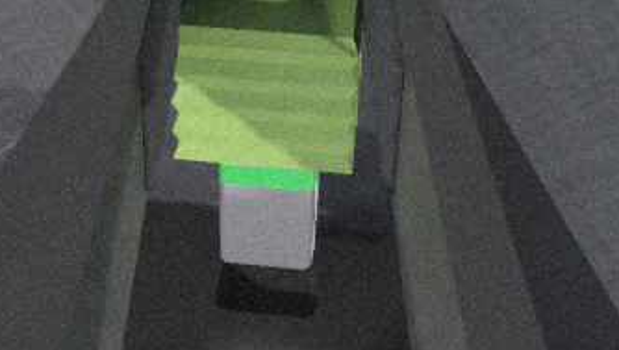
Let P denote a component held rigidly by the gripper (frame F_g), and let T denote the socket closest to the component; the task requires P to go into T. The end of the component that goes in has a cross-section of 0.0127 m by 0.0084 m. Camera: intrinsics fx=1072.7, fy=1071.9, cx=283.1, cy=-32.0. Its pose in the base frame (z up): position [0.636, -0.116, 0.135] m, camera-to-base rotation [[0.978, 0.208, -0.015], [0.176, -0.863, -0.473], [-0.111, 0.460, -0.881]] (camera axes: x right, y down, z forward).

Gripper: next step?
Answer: It's lined up and straight, so guide it straight in.
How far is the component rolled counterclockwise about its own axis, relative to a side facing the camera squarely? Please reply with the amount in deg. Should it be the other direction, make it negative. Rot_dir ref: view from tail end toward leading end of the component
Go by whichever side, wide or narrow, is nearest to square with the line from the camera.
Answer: -6
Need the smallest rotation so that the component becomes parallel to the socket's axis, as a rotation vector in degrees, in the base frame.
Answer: [0, 0, 0]
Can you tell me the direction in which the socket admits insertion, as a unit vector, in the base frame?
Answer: [0.16, -0.99, 0.00]
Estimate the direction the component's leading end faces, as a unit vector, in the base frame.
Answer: [0.16, -0.99, 0.00]
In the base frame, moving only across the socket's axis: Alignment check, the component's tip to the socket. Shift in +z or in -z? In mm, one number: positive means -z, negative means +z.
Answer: 0.3
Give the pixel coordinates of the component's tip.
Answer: (268, 245)
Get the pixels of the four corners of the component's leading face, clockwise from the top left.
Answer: (230, 222), (314, 230), (309, 270), (221, 261)
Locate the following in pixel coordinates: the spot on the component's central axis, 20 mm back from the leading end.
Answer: (271, 129)
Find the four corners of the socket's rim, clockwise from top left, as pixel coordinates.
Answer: (224, 258), (321, 267), (315, 318), (212, 308)
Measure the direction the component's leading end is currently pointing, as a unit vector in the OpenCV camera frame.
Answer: [-0.02, 0.89, 0.46]
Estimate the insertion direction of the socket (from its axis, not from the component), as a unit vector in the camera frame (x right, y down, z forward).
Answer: [-0.02, 0.89, 0.47]
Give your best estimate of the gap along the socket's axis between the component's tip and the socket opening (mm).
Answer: 8.1
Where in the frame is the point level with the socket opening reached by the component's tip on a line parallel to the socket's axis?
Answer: (267, 289)
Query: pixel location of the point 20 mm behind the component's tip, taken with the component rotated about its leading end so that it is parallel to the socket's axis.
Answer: (271, 129)
